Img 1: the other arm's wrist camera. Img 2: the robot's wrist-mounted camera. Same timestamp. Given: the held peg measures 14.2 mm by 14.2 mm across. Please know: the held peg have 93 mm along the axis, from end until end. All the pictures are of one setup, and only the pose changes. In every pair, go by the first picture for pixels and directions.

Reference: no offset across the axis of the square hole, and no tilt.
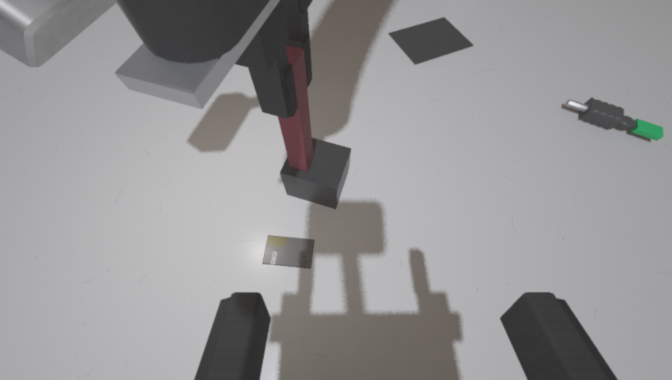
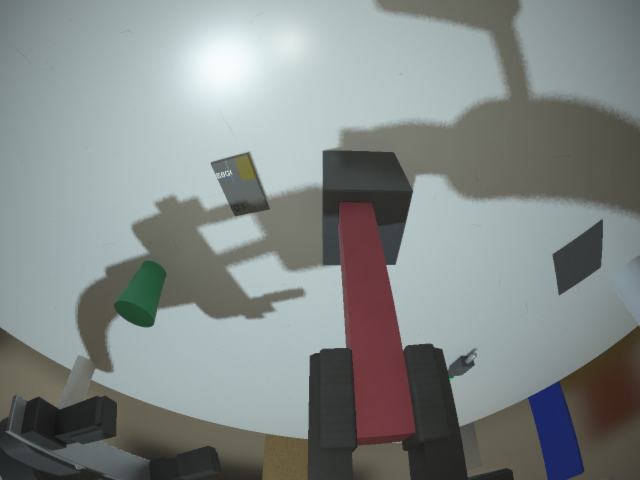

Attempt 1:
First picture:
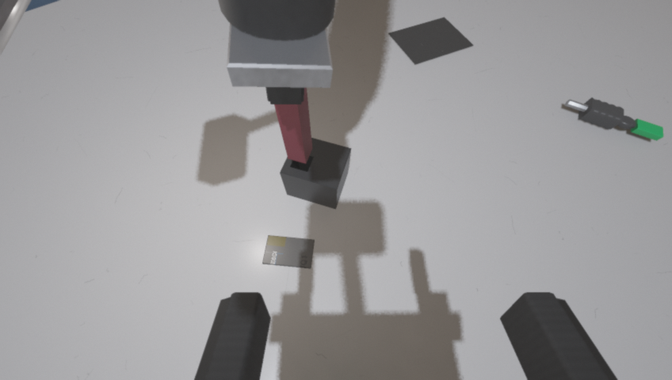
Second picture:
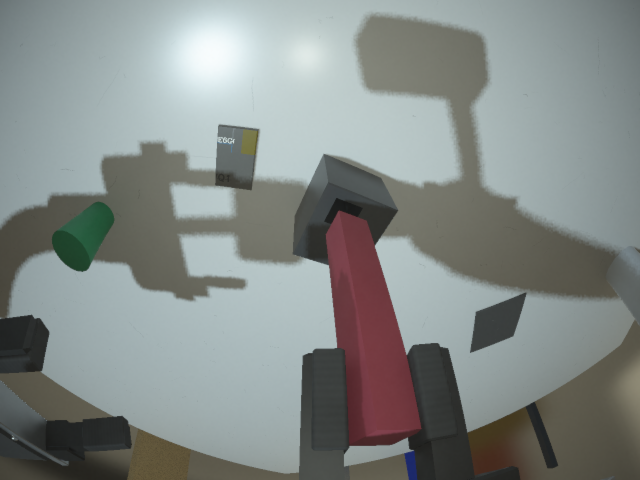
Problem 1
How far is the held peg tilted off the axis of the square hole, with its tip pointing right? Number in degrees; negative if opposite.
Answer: 0

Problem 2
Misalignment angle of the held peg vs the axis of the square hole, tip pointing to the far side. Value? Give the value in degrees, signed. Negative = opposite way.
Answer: 0

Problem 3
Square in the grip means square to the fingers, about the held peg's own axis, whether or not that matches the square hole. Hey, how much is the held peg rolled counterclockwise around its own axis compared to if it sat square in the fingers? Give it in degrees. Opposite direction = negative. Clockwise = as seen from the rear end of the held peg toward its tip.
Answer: -24

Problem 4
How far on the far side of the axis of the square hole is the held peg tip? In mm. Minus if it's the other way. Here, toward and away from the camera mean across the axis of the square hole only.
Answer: 0

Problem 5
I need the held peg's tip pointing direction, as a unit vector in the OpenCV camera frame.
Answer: [-0.03, 0.44, 0.90]

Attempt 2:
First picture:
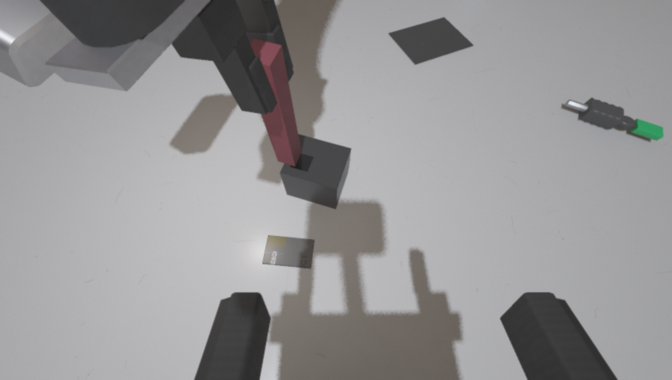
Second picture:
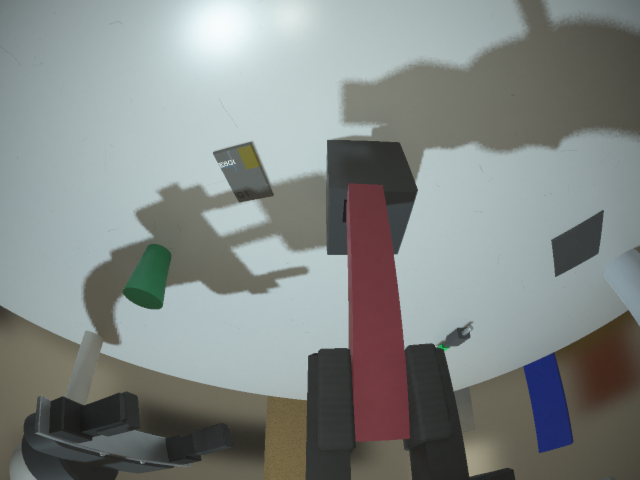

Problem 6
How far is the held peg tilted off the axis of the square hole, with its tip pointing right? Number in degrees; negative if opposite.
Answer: +1

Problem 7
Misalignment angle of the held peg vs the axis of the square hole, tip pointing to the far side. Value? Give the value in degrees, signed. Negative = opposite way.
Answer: +2

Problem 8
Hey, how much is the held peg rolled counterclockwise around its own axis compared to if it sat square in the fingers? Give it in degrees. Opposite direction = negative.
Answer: 0

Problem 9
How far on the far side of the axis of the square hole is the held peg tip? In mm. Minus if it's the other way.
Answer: +6

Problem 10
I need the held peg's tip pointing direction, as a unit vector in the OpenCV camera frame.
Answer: [-0.02, 0.40, 0.91]
